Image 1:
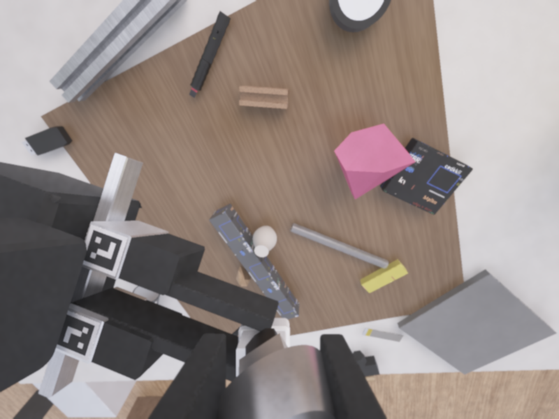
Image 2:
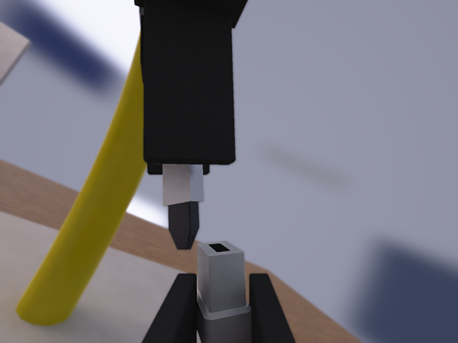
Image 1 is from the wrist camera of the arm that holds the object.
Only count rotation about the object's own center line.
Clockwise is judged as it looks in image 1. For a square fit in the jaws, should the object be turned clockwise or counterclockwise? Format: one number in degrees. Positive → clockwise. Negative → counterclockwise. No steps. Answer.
31
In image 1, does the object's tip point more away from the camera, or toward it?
Away
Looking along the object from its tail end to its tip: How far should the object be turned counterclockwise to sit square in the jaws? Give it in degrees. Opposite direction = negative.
-31
